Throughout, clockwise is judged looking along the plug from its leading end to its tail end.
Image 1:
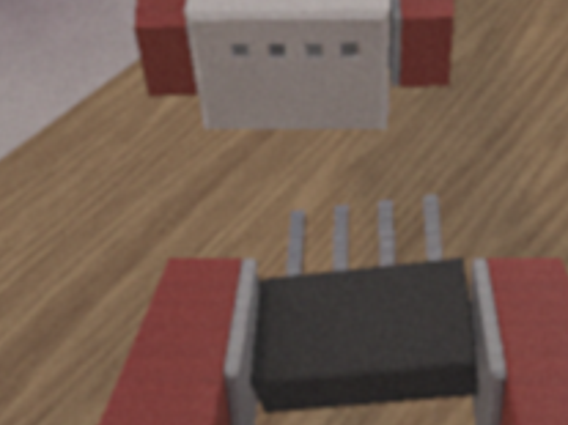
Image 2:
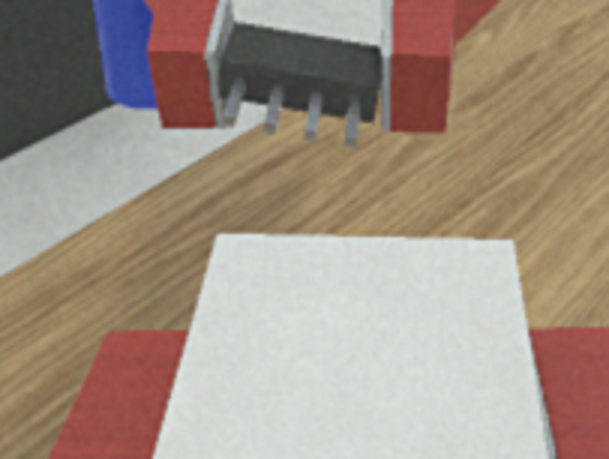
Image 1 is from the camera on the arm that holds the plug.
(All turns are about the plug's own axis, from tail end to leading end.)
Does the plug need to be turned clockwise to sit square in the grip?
no
